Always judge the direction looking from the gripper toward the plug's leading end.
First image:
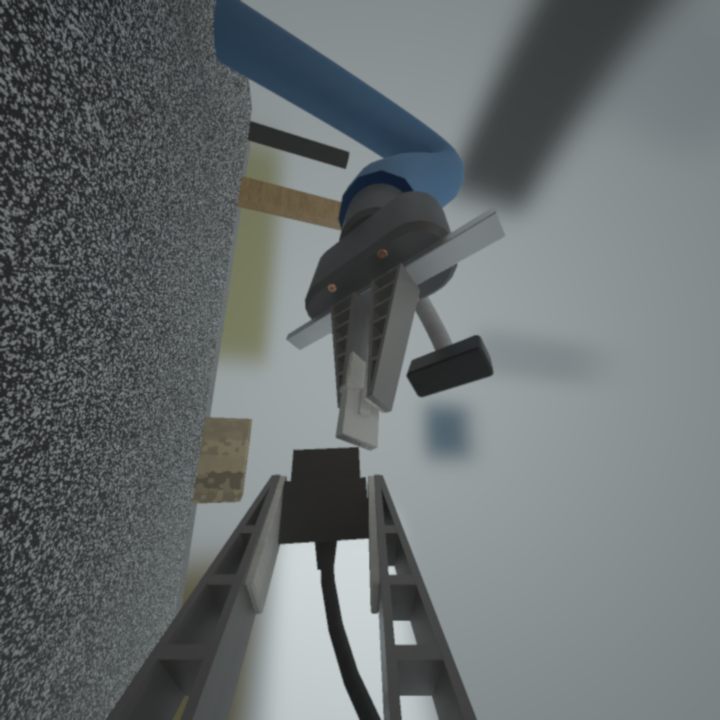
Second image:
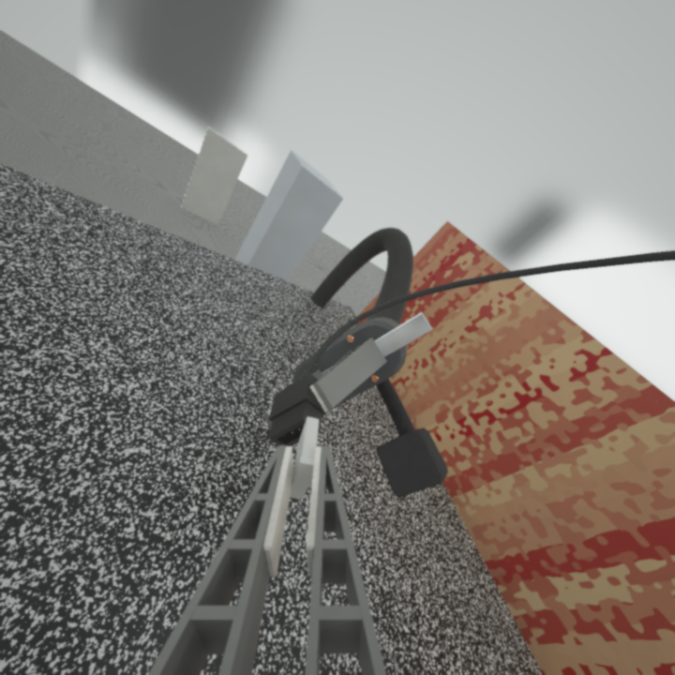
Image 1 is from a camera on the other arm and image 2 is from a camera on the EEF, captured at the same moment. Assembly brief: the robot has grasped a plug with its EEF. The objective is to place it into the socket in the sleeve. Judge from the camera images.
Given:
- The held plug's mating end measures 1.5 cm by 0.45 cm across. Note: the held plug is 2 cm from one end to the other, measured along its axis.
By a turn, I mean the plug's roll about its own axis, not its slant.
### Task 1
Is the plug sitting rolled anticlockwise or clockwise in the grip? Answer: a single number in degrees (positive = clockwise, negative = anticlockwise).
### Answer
+17
